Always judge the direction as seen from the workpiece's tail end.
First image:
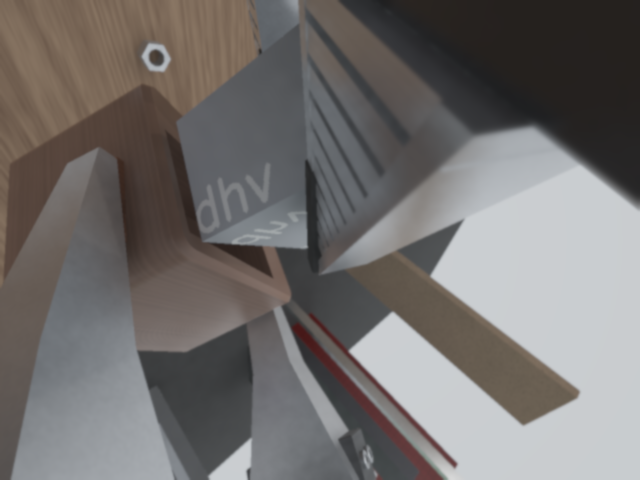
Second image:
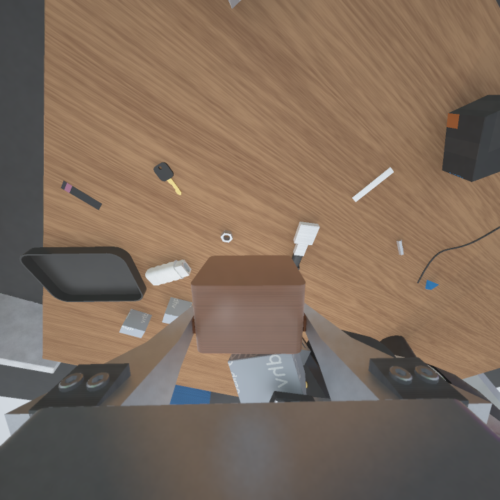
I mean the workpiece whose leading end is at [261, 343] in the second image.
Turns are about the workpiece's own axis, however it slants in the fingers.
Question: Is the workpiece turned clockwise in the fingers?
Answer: No
